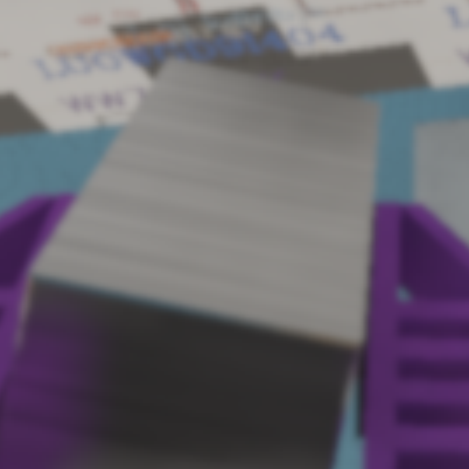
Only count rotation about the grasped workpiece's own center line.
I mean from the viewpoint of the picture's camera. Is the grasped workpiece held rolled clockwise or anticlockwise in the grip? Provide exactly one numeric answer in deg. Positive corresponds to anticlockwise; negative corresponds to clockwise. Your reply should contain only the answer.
-11

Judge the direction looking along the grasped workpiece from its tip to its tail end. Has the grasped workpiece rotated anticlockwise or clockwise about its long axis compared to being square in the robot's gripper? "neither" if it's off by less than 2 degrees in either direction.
anticlockwise
